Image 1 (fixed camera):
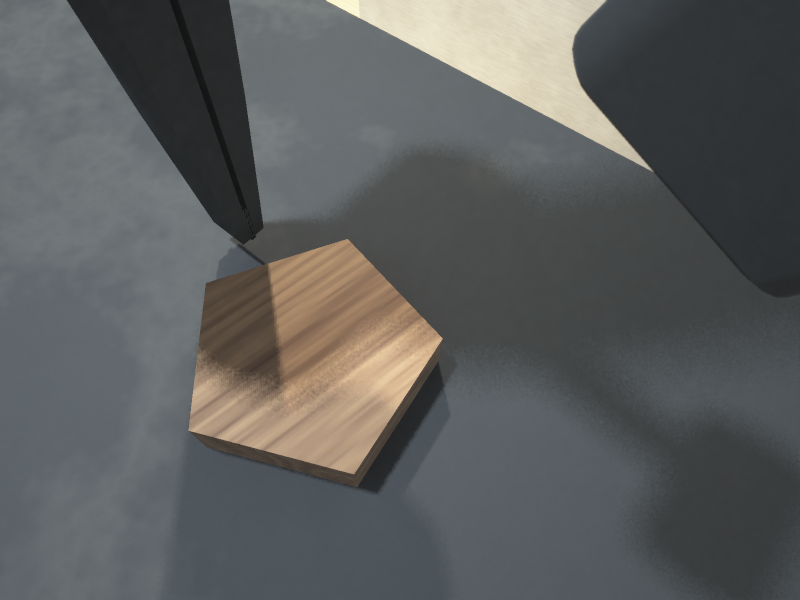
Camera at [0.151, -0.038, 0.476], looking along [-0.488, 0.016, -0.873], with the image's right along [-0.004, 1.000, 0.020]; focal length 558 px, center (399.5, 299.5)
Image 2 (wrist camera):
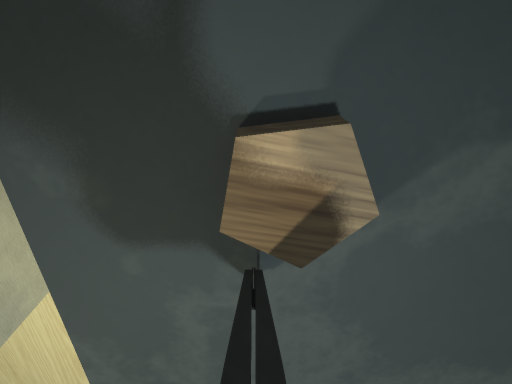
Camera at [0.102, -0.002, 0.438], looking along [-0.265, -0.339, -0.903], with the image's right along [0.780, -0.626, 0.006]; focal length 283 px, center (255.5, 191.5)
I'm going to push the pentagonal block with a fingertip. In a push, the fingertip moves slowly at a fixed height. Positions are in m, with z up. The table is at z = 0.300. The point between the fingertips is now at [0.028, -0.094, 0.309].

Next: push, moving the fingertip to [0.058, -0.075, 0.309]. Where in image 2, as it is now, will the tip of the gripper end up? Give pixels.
[275, 229]

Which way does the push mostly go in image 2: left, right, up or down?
up

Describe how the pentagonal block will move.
It slides along with almost no turn.
